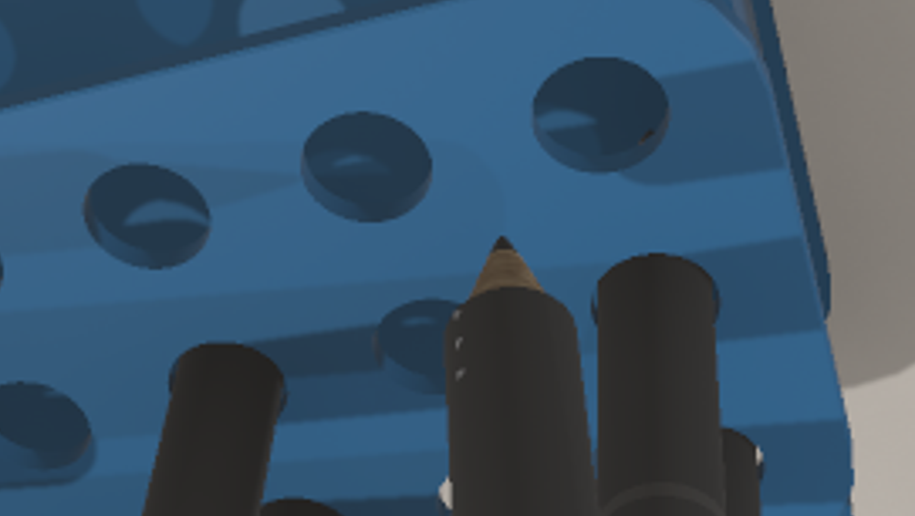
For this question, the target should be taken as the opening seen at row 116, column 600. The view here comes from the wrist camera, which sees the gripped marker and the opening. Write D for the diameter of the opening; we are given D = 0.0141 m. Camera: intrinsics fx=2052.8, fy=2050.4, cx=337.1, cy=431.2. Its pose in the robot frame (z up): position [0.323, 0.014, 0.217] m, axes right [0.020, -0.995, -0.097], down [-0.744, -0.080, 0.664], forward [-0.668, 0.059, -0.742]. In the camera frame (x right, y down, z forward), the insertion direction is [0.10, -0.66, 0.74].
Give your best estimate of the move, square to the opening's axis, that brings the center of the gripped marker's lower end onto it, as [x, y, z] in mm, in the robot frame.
[6.3, -9.0, 0.0]

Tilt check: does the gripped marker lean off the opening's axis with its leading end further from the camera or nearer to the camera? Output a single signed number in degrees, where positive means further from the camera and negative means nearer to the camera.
-1

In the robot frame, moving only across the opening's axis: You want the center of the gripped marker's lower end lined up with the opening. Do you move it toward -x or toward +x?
+x

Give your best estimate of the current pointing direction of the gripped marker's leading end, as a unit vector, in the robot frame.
[0.01, 0.09, -1.00]

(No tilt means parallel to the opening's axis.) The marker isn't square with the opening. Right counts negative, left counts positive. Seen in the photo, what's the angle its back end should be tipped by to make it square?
5°

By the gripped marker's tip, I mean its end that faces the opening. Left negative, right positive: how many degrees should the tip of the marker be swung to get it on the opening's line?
5°

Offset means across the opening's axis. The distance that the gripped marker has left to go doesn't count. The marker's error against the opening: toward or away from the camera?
Away

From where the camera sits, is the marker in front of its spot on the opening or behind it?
behind

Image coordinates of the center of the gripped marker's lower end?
(502, 241)

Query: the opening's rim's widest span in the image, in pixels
139 px

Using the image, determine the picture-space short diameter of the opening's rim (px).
116 px

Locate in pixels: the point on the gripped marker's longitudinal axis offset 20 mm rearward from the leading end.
(513, 372)

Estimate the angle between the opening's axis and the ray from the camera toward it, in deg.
33°

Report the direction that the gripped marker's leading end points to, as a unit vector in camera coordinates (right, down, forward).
[0.01, -0.67, 0.74]

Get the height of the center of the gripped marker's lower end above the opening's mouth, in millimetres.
14.1 mm

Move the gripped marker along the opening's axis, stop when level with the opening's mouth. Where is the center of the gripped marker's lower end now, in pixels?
(507, 161)

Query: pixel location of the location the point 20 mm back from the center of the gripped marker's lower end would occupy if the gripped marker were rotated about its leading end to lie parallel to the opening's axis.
(494, 370)
